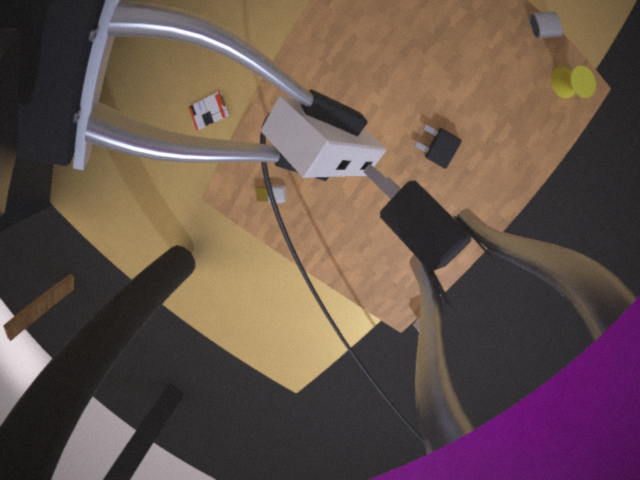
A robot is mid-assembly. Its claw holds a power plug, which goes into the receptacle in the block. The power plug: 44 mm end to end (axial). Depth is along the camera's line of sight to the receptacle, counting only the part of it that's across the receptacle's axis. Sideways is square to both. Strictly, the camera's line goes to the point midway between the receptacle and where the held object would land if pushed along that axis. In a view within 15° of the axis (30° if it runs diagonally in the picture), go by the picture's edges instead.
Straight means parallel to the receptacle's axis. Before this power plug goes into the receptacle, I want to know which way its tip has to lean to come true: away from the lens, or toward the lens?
Toward the lens

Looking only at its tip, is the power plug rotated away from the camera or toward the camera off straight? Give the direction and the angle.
Away from the camera, 3°

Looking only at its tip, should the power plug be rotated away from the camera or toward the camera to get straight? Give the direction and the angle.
Toward the camera, 3°

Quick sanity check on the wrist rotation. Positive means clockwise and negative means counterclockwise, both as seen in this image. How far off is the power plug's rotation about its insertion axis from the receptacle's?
15°

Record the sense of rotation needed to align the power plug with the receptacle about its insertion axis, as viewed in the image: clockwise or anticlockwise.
anticlockwise

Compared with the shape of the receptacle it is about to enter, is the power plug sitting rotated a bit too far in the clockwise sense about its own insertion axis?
Yes

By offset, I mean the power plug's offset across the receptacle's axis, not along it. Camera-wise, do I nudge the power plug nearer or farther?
farther

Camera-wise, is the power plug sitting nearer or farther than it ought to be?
nearer

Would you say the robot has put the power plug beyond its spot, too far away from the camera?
No
